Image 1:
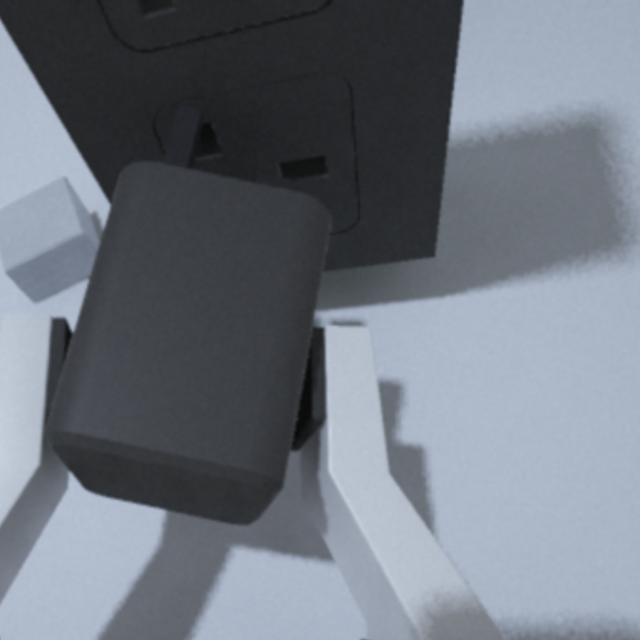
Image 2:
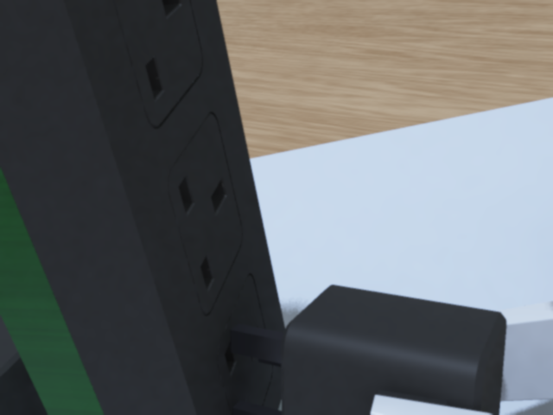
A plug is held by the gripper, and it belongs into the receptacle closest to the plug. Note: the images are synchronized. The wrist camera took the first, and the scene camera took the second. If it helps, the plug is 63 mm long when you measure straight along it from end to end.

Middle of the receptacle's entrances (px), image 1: (265, 176)
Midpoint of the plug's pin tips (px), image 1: (238, 173)
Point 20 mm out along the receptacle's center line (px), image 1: (265, 261)
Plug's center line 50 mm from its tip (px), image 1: (181, 418)
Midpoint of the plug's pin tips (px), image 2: (251, 360)
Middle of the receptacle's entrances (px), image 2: (248, 362)
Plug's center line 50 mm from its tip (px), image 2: (435, 401)
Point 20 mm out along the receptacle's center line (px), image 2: (317, 366)
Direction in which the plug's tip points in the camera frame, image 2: [-0.90, -0.11, 0.42]
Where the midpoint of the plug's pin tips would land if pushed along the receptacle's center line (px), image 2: (240, 360)
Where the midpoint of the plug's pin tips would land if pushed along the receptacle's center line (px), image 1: (239, 161)

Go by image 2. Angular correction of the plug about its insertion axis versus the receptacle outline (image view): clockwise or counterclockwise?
counterclockwise

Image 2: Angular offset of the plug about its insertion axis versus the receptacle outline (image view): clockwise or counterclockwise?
clockwise

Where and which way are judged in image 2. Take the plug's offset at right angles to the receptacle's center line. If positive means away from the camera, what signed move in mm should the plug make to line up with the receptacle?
+6.5 mm

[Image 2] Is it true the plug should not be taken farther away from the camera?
No

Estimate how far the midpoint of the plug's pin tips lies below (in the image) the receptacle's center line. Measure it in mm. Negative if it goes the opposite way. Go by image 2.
-0.6

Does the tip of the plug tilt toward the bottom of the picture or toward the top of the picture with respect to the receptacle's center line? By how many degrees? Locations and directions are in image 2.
Up, 8°

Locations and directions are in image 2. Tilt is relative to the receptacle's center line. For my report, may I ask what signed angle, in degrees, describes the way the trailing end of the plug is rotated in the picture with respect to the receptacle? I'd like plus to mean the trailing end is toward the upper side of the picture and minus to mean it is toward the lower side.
-8°

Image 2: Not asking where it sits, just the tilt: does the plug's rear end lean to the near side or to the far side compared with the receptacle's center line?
Near side

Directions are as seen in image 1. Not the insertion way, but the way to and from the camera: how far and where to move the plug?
4.0 mm farther from the camera

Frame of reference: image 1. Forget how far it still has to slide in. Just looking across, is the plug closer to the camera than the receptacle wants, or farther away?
closer

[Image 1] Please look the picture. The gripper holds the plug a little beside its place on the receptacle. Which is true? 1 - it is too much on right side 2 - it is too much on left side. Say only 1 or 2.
2

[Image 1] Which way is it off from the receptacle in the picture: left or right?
Left
